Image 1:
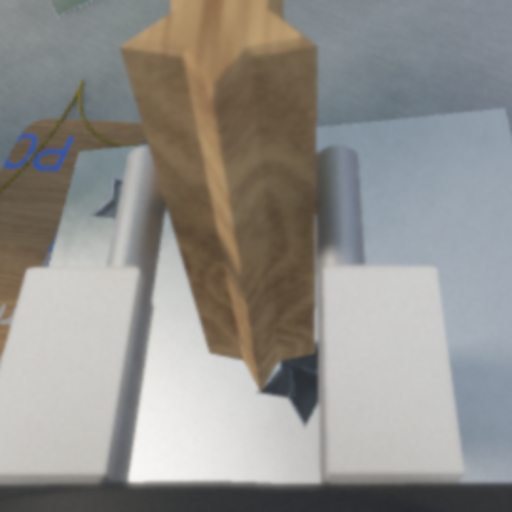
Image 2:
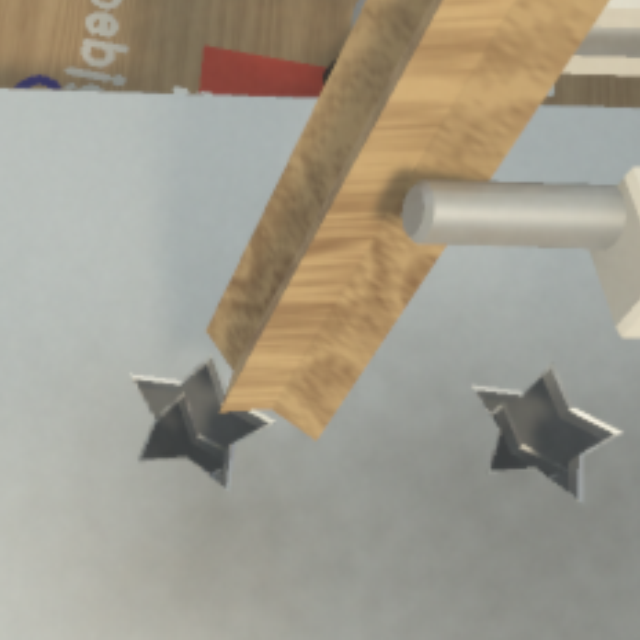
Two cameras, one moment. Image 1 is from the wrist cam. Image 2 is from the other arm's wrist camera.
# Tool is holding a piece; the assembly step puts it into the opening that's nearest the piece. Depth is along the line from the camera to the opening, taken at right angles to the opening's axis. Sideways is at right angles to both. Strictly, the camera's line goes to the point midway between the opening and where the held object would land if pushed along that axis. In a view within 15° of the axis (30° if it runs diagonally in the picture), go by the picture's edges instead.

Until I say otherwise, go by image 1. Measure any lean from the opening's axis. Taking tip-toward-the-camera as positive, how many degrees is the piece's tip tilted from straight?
-4 degrees
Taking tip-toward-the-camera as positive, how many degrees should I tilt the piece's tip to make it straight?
4 degrees
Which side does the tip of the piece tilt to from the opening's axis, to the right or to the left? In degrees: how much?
8° left
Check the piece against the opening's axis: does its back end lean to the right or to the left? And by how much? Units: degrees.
8° right
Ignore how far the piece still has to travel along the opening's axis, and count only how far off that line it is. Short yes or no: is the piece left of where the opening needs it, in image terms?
Yes
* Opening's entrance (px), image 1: [305, 373]
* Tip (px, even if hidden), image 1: [262, 338]
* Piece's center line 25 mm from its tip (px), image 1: [257, 297]
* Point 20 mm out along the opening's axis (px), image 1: [294, 349]
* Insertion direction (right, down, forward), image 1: [0.16, 0.64, 0.75]
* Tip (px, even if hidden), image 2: [275, 375]
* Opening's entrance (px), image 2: [197, 419]
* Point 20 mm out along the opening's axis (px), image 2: [224, 384]
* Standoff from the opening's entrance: 38.2 mm
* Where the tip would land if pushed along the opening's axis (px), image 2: [217, 444]
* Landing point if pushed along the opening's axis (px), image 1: [288, 386]
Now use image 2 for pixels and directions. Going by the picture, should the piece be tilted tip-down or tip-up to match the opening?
tip-up
